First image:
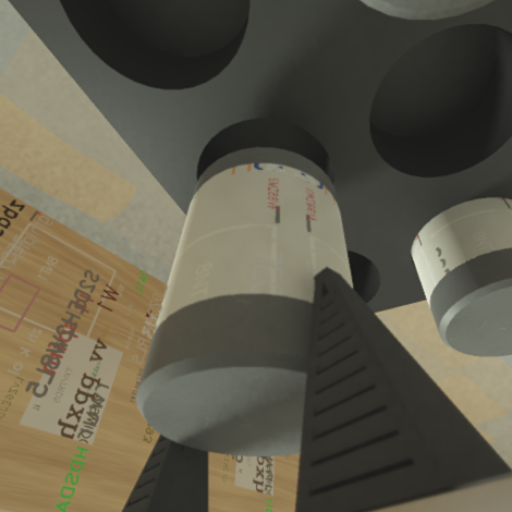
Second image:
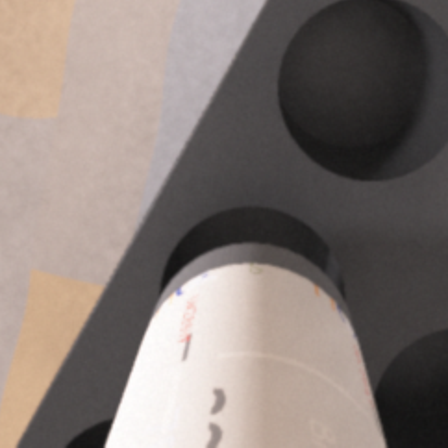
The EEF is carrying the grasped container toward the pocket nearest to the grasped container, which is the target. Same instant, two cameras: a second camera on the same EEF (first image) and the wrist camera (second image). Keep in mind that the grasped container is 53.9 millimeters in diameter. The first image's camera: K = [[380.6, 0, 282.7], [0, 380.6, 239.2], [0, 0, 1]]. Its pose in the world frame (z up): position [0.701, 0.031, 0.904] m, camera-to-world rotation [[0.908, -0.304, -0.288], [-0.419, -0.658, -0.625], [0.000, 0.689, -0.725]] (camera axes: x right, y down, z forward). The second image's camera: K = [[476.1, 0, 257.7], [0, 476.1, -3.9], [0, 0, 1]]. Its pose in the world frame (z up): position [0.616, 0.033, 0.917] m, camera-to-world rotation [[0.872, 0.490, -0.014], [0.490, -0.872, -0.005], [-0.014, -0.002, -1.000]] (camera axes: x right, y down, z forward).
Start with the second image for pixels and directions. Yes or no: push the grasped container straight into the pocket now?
Yes. It's lined up and straight, so guide it straight in.
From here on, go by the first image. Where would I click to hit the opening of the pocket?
(265, 182)
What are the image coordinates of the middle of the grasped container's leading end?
(265, 208)
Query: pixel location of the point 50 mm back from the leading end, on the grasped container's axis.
(260, 319)
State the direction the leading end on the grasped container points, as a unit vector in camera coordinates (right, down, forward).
[0.00, -0.69, 0.72]
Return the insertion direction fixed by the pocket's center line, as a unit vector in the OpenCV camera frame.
[0.00, -0.69, 0.72]
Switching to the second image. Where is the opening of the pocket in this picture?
(251, 299)
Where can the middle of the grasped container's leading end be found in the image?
(251, 341)
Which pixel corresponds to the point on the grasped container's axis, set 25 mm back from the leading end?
(248, 426)
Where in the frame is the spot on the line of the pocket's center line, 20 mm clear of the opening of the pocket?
(249, 348)
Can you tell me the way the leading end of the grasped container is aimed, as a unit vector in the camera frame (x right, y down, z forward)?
[0.01, 0.00, 1.00]
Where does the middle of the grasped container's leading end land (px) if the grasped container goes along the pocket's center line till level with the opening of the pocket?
(253, 300)
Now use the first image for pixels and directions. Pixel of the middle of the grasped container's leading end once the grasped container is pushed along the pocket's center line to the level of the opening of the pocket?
(267, 182)
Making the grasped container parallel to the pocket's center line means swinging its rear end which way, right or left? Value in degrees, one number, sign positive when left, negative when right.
0
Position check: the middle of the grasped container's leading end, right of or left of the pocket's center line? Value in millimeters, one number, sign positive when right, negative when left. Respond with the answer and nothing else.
1
